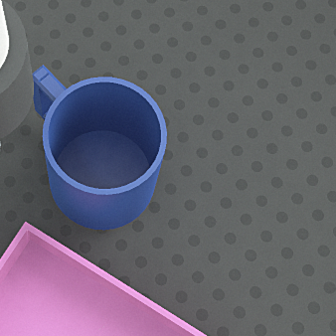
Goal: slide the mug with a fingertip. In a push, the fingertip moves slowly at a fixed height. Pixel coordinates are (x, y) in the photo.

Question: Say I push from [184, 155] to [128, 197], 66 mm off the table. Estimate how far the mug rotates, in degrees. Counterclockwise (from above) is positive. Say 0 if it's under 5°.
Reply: -29
